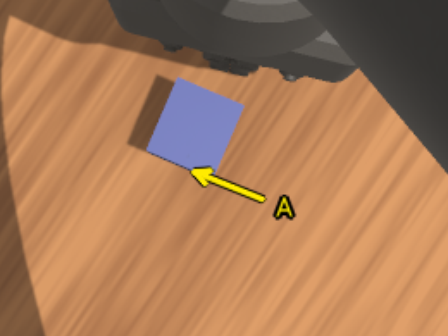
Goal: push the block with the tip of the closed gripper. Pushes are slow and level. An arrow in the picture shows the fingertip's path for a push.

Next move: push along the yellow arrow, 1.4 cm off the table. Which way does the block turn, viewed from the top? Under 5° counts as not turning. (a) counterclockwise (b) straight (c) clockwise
c

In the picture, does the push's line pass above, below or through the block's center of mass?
Below it

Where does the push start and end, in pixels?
From [262, 199] to [194, 172]
